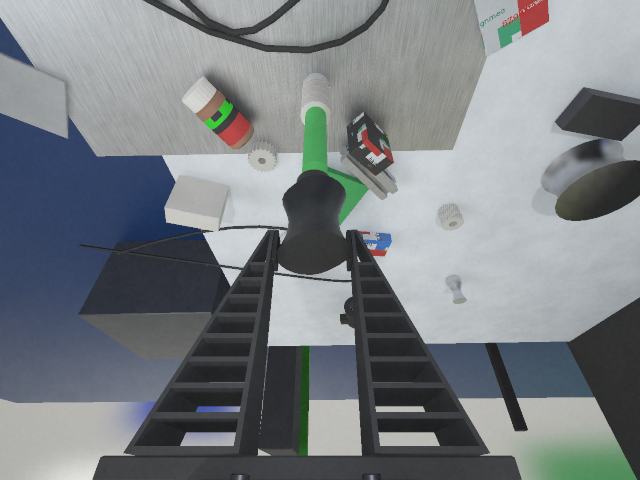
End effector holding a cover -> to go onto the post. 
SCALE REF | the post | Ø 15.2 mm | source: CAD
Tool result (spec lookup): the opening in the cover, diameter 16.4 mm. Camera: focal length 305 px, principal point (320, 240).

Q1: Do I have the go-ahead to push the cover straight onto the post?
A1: Yes. It's lined up and straight, so push it straight on.
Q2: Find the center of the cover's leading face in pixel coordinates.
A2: (314, 183)
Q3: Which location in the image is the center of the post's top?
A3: (314, 171)
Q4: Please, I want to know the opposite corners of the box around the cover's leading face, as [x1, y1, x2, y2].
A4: [296, 169, 332, 196]
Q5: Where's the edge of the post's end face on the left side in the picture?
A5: (302, 171)
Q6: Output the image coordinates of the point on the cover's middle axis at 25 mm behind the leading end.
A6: (313, 215)
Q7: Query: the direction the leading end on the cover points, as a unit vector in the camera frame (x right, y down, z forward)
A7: [0.00, -0.78, 0.63]
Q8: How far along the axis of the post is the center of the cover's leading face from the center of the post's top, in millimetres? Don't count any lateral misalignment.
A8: 10.5 mm
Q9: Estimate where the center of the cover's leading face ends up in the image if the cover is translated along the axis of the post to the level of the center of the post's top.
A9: (314, 172)
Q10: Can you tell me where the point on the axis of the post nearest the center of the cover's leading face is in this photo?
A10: (314, 183)
